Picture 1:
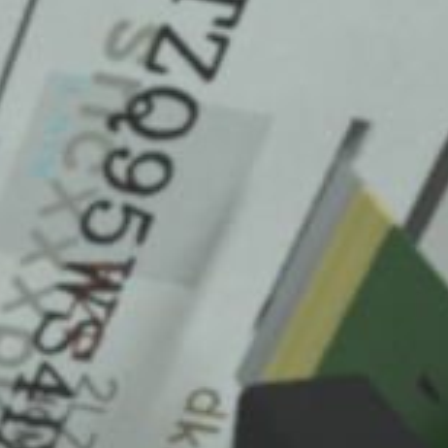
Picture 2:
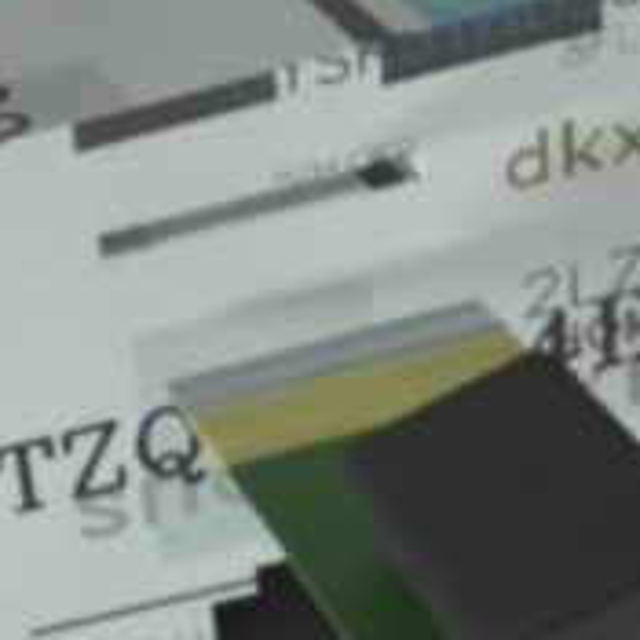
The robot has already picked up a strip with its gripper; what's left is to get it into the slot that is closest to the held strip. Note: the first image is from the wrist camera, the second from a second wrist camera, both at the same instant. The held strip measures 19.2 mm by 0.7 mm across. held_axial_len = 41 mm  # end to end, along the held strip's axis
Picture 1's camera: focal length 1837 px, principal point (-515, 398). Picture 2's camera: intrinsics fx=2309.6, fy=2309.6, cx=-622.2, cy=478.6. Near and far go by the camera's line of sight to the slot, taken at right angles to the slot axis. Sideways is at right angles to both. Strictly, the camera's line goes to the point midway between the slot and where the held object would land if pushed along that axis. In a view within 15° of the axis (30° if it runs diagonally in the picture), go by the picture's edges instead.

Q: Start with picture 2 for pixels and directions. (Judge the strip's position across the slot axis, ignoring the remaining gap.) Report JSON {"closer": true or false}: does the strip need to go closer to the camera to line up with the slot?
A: {"closer": true}

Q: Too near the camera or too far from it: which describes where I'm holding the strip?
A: Too far from it.

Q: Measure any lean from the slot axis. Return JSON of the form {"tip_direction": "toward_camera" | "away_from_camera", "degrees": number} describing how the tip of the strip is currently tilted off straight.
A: {"tip_direction": "toward_camera", "degrees": 2}

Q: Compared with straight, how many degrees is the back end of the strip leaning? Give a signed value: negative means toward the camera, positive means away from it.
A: +2°

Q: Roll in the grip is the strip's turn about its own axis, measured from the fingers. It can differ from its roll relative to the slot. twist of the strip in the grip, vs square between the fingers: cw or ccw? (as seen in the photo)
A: cw

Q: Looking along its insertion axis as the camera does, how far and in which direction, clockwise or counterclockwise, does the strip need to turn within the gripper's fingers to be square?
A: It needs to turn 18° counterclockwise in the fingers.

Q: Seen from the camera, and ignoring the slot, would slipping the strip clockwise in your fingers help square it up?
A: No
